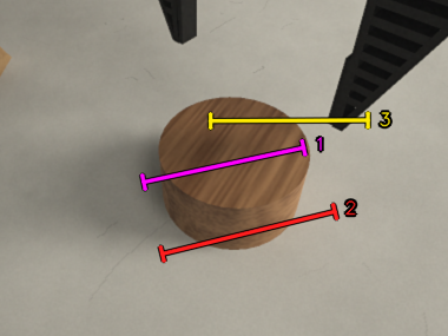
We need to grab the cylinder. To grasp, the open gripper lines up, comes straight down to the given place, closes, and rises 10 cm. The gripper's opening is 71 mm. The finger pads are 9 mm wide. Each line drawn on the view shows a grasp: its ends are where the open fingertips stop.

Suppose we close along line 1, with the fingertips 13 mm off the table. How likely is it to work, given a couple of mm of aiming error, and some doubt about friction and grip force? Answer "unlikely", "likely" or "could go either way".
likely
